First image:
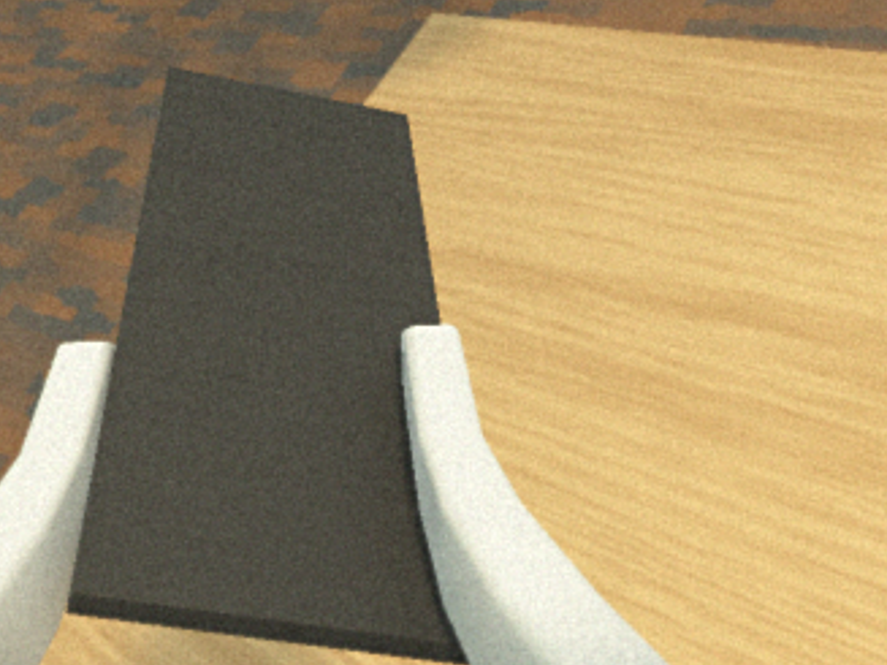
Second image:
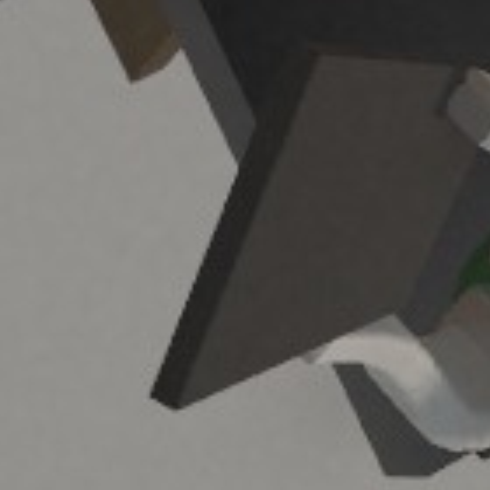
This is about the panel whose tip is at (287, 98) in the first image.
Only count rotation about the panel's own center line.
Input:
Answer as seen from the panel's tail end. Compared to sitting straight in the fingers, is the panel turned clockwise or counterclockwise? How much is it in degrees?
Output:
17° clockwise
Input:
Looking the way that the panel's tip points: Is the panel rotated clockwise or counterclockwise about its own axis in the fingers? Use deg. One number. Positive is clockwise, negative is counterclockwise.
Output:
17
